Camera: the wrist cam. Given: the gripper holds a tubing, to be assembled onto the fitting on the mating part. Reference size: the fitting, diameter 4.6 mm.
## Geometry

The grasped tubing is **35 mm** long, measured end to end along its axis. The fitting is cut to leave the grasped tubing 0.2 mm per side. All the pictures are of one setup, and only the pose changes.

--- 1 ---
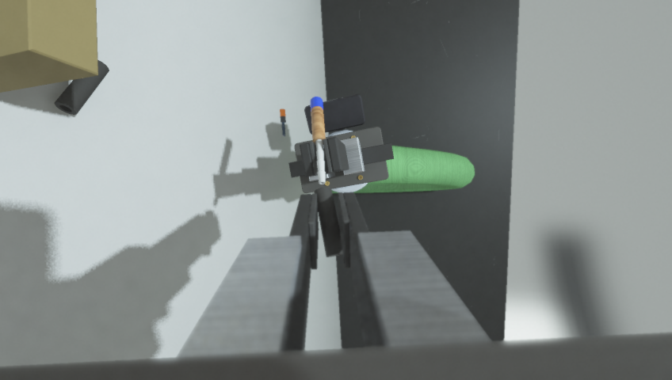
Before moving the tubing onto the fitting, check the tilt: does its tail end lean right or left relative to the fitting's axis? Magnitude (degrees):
7° right

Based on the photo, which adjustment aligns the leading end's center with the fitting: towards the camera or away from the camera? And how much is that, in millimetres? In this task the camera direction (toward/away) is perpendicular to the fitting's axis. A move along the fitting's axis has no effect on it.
5 mm away

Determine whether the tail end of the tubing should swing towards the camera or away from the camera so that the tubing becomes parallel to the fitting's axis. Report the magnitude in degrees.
8° towards

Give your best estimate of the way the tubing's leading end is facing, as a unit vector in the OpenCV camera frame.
[-0.19, -0.92, 0.35]

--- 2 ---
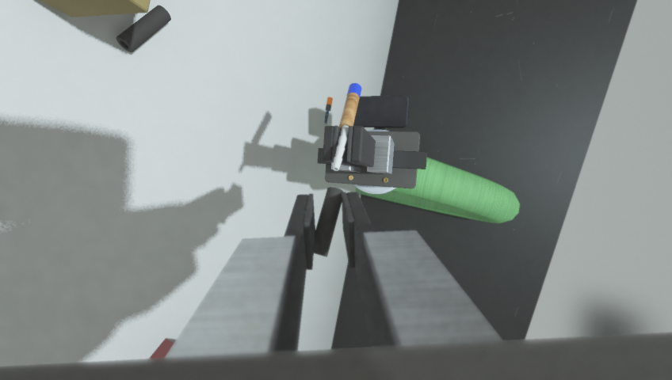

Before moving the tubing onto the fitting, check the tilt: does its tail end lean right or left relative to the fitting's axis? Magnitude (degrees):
2° left

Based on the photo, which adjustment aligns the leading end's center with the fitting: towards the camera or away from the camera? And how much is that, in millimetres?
2 mm towards

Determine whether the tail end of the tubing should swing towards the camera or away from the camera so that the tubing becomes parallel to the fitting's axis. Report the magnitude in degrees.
11° towards

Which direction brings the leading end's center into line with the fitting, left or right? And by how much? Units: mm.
3 mm left

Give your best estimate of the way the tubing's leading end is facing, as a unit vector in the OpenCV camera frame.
[0.26, -0.92, 0.28]

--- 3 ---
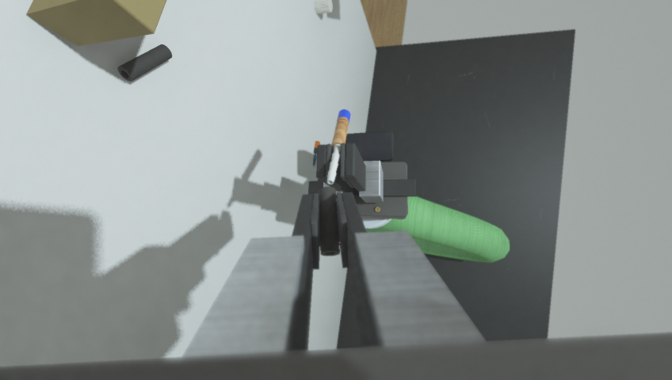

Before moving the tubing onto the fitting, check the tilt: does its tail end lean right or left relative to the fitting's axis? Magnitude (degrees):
13° right

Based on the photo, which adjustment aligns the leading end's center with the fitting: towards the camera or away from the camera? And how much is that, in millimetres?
3 mm towards

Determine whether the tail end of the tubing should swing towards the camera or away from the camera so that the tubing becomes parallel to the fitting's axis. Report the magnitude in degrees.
9° towards

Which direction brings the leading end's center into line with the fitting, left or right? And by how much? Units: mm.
1 mm right

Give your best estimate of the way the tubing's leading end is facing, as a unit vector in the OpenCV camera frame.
[-0.04, -0.87, 0.50]

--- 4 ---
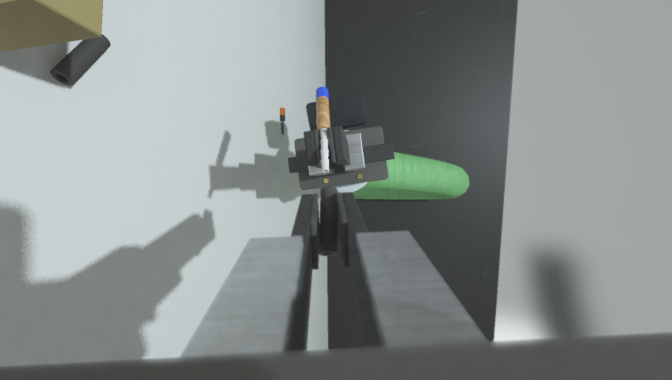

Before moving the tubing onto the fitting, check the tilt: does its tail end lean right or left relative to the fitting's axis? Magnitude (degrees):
3° left

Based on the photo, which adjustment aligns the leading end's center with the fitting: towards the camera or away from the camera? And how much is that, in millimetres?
3 mm towards

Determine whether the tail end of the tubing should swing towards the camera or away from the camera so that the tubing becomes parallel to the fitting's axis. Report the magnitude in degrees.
1° towards

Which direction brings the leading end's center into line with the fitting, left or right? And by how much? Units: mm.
2 mm left

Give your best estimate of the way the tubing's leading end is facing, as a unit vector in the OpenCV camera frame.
[0.02, -0.87, 0.49]

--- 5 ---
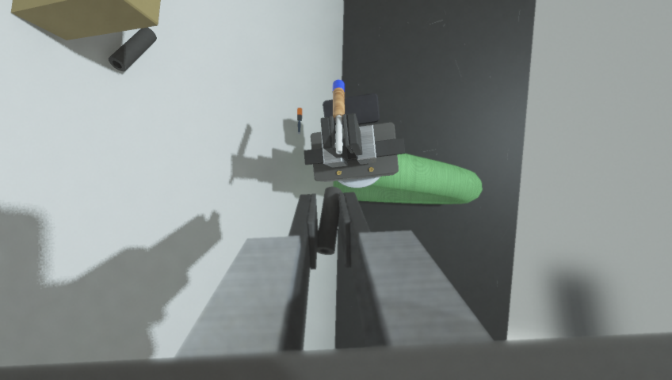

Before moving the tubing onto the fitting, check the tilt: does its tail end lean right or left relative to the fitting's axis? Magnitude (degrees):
6° left

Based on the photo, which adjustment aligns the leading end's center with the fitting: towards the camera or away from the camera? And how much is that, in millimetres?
1 mm away

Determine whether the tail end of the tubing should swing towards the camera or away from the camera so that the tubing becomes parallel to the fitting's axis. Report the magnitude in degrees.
4° away

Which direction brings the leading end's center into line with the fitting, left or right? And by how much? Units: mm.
3 mm right

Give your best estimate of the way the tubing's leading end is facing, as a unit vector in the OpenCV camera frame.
[0.12, -0.81, 0.57]

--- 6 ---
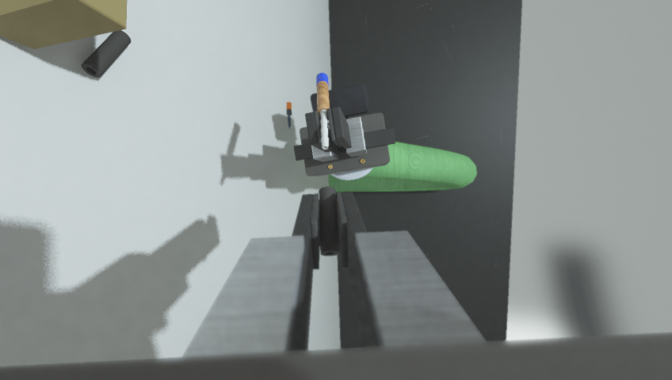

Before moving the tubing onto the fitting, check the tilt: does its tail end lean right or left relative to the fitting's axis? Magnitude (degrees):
0°

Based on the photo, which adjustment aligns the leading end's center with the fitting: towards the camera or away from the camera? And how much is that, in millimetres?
0 mm

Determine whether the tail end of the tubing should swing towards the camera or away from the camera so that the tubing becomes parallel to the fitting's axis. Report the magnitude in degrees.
0°

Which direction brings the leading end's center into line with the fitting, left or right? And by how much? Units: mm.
0 mm

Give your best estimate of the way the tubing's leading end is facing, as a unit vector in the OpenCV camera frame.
[-0.04, -0.87, 0.50]

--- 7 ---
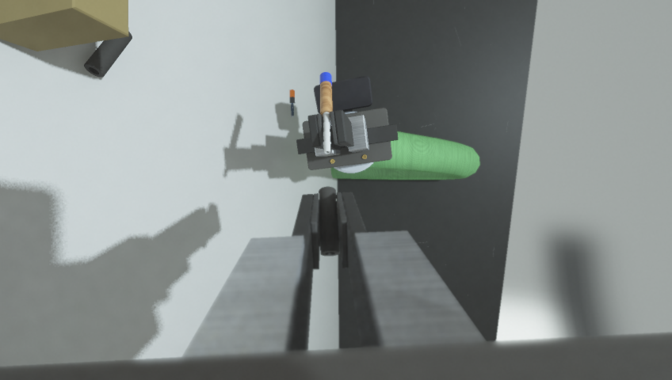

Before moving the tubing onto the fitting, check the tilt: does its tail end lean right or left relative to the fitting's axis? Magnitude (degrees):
1° right

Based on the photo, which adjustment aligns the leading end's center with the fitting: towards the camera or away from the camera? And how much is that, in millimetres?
5 mm away

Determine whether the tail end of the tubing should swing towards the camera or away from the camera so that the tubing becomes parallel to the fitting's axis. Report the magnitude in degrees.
4° away

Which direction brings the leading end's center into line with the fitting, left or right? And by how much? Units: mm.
0 mm

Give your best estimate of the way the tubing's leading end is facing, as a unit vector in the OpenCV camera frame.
[-0.04, -0.87, 0.50]

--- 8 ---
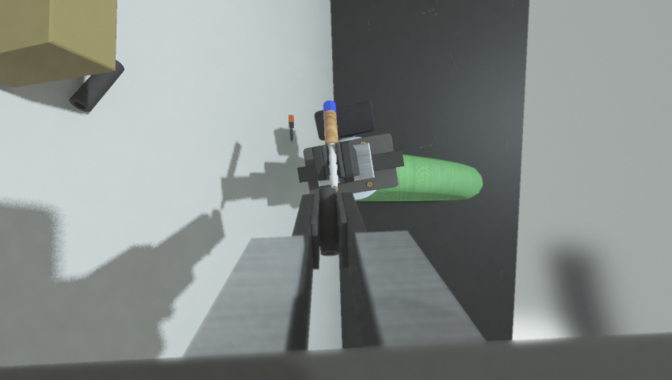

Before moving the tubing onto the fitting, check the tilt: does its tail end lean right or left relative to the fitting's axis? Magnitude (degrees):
0°

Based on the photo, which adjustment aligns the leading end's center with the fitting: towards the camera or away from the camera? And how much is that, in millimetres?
1 mm away

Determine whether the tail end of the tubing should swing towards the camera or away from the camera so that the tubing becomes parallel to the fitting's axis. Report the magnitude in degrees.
0°

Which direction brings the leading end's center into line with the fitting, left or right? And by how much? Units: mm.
4 mm right

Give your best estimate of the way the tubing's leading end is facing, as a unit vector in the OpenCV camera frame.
[-0.04, -0.87, 0.50]
